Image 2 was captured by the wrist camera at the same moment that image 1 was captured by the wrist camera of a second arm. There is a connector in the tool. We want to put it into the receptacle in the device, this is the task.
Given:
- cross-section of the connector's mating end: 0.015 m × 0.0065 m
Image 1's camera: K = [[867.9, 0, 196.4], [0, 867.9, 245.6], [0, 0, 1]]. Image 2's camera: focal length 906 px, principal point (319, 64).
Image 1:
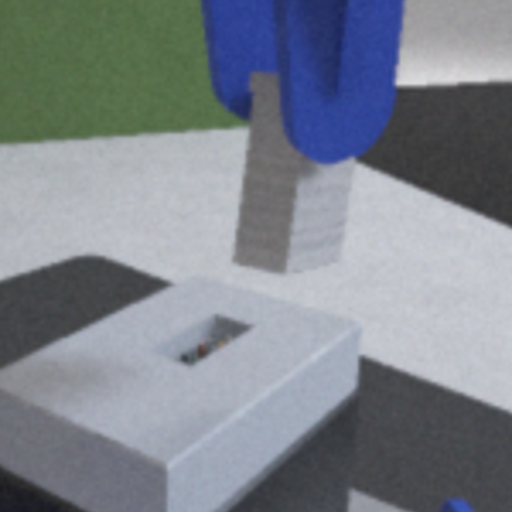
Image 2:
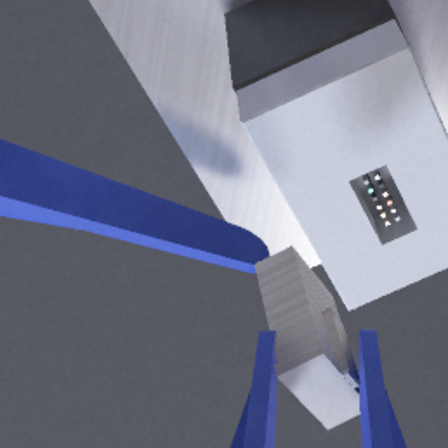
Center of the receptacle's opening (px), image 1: (203, 338)
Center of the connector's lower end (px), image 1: (288, 263)
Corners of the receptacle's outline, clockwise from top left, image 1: (147, 351), (214, 313), (255, 326), (190, 366)
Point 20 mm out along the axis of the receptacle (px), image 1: (207, 199)
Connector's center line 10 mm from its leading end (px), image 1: (300, 176)
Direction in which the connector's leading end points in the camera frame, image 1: [-0.12, 0.98, 0.18]
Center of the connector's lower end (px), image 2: (294, 279)
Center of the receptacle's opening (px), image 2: (384, 205)
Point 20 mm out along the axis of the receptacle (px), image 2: (409, 279)
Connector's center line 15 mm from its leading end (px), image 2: (316, 359)
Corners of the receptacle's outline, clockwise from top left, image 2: (348, 181), (386, 164), (418, 229), (381, 245)
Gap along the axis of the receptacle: 17.2 mm
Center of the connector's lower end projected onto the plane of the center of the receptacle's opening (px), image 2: (283, 215)
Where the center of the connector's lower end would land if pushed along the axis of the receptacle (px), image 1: (279, 395)

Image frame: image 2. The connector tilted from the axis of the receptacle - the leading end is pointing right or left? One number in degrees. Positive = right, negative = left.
-3

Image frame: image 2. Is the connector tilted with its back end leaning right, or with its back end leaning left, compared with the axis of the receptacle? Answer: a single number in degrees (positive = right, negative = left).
3

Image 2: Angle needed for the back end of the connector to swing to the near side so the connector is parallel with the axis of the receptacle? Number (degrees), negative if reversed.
10

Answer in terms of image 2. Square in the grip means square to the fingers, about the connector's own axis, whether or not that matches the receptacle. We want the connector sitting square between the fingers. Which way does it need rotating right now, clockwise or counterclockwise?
It needs rotating clockwise, by 25°.

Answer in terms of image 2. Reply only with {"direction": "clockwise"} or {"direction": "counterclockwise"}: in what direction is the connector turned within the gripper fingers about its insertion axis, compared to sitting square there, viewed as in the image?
{"direction": "counterclockwise"}

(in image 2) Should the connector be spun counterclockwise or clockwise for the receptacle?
Clockwise

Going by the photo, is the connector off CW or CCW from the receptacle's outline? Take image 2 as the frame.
It's off 3° CCW.
